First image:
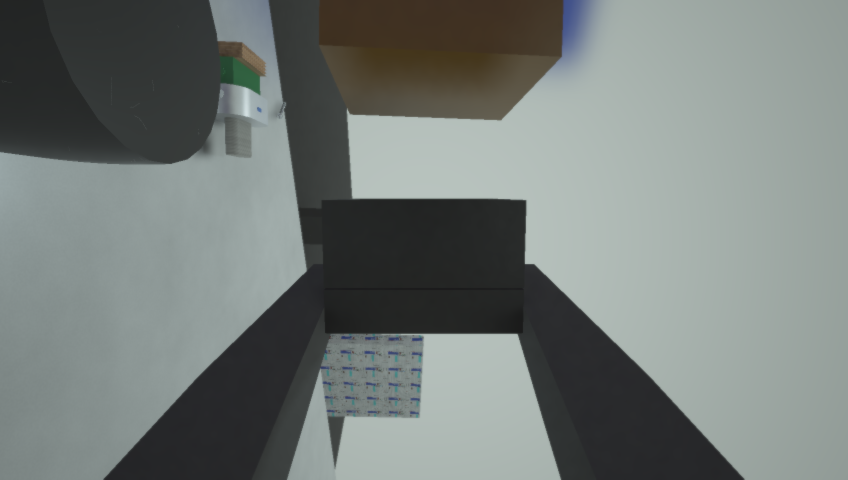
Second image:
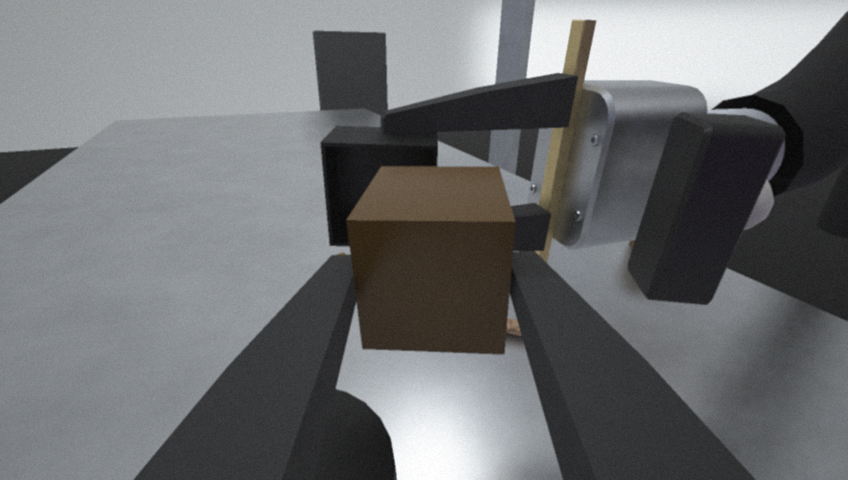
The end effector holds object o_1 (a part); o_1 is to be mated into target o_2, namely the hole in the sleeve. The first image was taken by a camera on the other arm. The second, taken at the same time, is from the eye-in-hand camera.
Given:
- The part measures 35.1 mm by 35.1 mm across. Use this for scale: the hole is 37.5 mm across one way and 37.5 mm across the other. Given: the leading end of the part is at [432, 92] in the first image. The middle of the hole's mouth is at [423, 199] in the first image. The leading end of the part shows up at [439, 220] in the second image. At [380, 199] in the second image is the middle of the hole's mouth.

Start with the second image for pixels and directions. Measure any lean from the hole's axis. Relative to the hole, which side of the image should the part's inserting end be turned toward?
Left
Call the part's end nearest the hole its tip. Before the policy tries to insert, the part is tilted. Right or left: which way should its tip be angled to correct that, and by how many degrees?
Left, 4.5 degrees
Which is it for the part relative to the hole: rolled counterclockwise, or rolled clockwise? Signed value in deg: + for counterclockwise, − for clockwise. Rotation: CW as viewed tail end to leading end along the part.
3.4
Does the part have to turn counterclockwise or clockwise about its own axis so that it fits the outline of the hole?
clockwise
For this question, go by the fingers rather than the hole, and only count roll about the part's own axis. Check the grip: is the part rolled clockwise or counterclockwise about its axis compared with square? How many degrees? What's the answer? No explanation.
0.1° clockwise
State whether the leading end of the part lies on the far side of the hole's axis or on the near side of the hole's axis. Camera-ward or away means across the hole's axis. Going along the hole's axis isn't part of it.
near side
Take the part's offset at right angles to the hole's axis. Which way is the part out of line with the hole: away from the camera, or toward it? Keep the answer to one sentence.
It is out of line toward the camera.
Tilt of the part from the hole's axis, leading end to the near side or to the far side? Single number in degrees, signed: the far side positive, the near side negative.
0.8
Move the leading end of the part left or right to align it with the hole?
left
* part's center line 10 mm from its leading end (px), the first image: [433, 37]
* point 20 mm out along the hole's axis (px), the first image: [423, 115]
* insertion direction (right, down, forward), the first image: [0.00, 0.99, 0.11]
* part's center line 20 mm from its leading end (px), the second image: [436, 249]
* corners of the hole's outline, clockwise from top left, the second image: [324, 146], [434, 150], [429, 246], [332, 243]
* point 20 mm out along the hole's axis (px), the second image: [373, 222]
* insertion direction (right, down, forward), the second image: [0.01, -0.47, 0.89]
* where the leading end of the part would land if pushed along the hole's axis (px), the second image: [438, 197]
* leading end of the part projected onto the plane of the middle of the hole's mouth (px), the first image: [432, 199]
